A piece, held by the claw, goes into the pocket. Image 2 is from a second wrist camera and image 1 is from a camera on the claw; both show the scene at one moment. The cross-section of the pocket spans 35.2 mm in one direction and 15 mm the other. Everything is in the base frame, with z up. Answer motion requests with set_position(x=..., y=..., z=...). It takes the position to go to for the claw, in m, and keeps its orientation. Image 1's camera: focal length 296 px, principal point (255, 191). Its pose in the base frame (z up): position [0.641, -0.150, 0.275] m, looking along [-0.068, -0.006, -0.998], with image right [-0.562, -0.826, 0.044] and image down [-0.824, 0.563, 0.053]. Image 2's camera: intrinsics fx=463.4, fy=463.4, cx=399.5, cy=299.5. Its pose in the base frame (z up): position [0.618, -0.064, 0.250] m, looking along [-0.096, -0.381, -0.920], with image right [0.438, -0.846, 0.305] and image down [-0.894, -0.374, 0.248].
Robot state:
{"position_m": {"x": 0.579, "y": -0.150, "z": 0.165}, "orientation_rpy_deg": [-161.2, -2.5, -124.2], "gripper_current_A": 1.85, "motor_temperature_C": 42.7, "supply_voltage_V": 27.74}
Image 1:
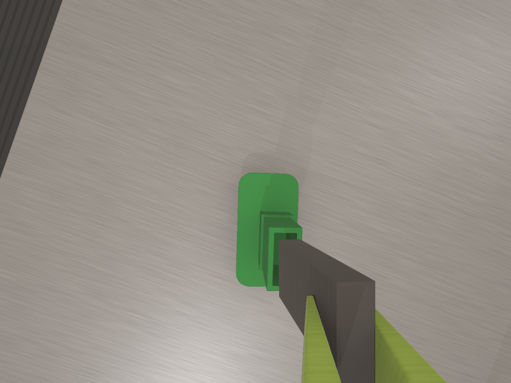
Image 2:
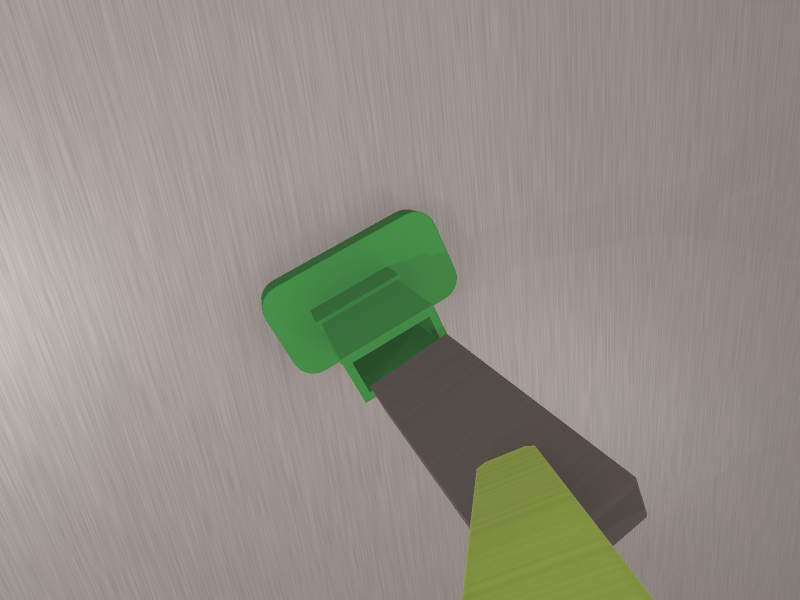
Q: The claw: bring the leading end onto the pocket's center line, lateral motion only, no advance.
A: set_position(x=0.579, y=-0.150, z=0.165)
